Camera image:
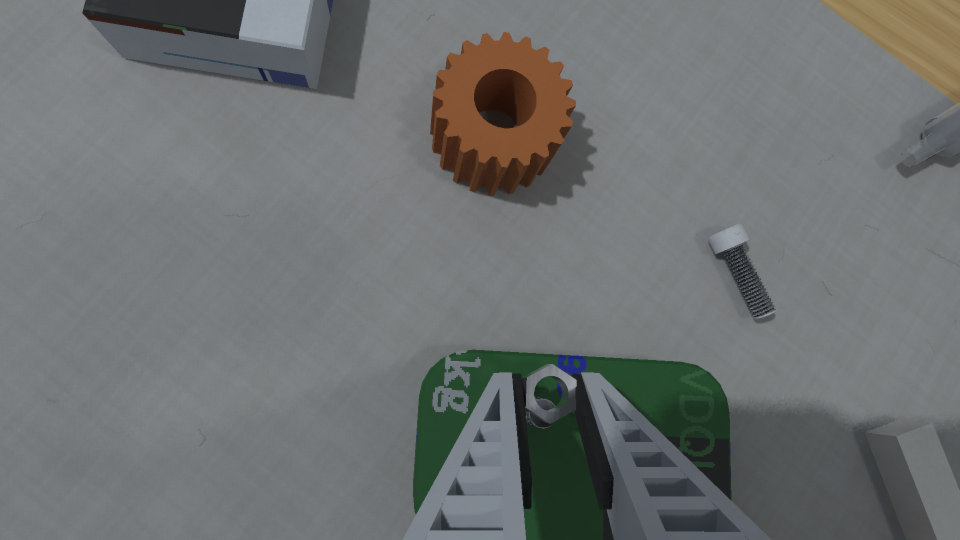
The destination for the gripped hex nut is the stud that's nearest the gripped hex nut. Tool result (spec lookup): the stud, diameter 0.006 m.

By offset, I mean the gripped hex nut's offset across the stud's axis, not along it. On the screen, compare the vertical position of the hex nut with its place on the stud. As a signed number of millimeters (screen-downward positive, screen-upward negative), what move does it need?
+4.2 mm

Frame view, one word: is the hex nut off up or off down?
up

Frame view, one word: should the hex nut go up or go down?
down
